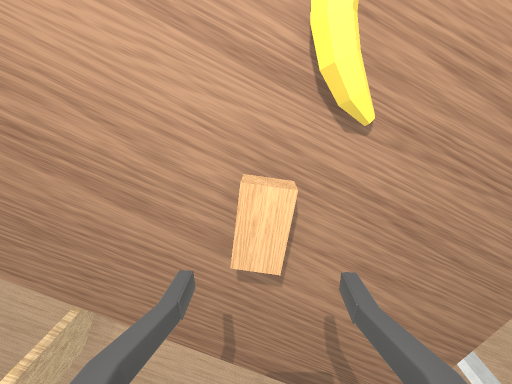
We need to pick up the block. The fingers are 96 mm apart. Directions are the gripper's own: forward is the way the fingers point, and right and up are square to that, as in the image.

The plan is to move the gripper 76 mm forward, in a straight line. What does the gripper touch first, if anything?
Nothing
